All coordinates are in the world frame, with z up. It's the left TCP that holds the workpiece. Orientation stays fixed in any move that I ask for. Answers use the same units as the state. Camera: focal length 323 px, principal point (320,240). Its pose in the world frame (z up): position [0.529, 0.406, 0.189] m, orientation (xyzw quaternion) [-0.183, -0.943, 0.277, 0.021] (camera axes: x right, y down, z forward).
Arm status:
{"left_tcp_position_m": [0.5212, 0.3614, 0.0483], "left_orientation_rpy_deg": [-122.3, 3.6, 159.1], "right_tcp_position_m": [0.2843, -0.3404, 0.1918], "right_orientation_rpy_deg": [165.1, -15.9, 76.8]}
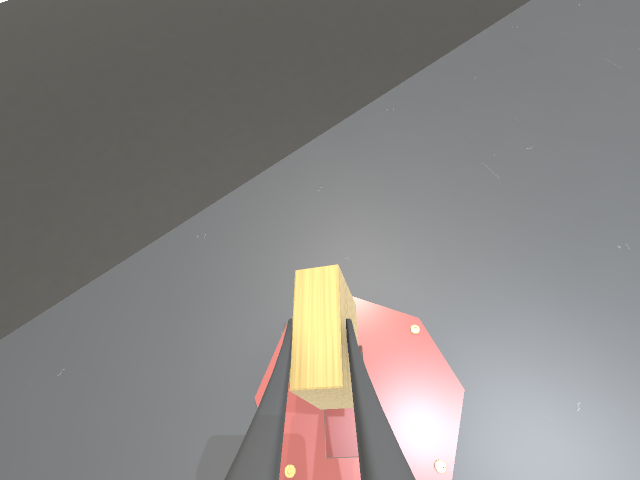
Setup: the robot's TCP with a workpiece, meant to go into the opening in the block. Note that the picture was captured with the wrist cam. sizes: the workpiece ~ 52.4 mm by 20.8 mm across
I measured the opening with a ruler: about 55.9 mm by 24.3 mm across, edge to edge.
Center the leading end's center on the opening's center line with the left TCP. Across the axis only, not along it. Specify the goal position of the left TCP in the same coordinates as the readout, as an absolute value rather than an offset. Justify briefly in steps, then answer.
Now at [0.5212, 0.3614, 0.0483]
Move by [0.0046, 0.0181, 0.0000]
x: 0.5212 + 0.0046 = 0.5258
y: 0.3614 + 0.0181 = 0.3795
z: 0.0483 + 0.0000 = 0.0483
Answer: [0.5258, 0.3795, 0.0483]
